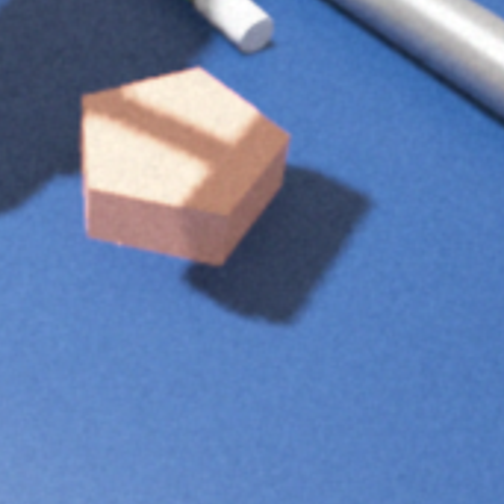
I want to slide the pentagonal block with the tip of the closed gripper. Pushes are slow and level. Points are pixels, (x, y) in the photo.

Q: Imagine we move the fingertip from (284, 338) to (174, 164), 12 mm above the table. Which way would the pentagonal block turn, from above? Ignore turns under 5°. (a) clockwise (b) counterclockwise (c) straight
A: c
